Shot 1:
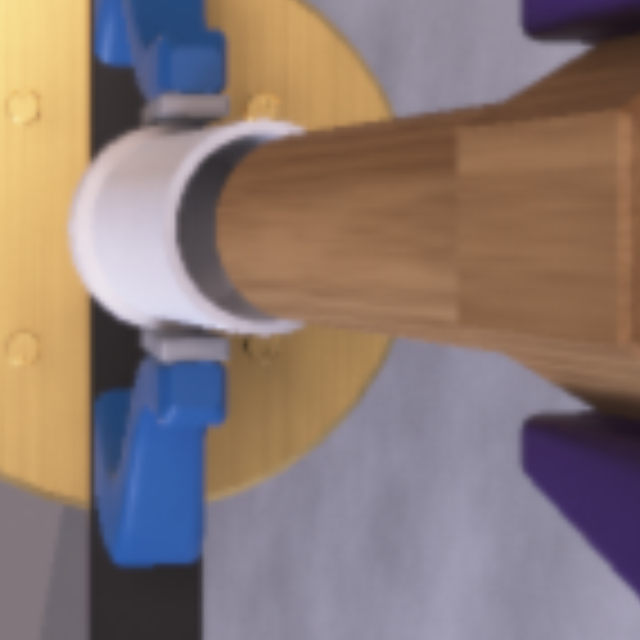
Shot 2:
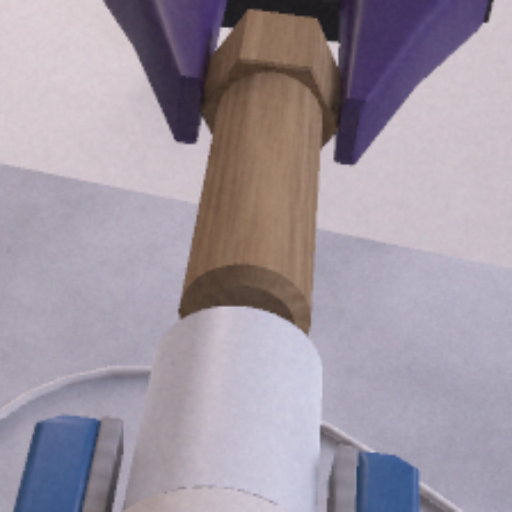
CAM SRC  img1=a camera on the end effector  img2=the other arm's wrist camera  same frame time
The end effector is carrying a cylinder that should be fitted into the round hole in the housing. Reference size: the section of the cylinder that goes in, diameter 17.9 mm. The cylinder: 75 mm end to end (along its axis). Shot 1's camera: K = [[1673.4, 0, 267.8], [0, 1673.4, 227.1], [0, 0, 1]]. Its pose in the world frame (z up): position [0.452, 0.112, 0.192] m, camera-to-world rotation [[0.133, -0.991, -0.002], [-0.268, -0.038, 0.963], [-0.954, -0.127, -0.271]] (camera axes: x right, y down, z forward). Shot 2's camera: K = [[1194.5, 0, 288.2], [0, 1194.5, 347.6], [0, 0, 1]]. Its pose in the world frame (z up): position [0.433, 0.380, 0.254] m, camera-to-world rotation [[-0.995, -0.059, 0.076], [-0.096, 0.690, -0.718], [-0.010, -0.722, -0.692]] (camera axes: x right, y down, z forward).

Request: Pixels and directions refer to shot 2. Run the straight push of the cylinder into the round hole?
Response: Yes. It's lined up and straight, so push it straight in.
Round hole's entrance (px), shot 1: [266, 227]
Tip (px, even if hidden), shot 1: [298, 227]
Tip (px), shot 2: [243, 327]
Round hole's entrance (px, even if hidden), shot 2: [237, 372]
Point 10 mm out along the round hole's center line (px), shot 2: [244, 323]
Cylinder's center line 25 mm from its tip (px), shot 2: [256, 221]
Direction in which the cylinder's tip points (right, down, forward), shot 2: [-0.05, 0.64, -0.76]
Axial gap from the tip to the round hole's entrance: 9 mm
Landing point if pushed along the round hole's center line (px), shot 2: [237, 372]
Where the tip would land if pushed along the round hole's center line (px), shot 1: [266, 227]
